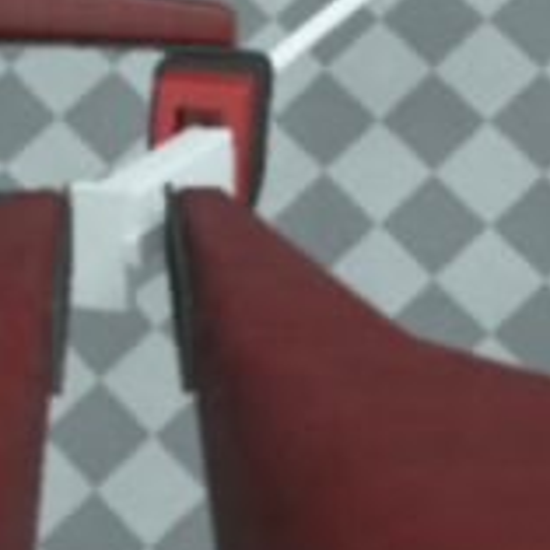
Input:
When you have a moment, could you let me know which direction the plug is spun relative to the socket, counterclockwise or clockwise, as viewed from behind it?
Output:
Counterclockwise

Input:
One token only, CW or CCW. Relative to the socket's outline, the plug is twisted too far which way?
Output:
CCW

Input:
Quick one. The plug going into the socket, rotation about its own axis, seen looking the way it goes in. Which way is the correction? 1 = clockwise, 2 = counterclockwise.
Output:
1

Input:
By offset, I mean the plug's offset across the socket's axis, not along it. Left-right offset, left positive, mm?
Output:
-2 mm

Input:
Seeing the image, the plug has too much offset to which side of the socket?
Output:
The right

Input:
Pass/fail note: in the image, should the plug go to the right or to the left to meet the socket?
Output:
To the left

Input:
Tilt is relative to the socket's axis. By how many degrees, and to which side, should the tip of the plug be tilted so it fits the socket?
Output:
17.2° to the left

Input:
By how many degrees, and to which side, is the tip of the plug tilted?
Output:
17.2° to the right

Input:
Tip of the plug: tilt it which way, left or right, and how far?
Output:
17.2° to the left

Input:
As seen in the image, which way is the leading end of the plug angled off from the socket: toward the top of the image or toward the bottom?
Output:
top
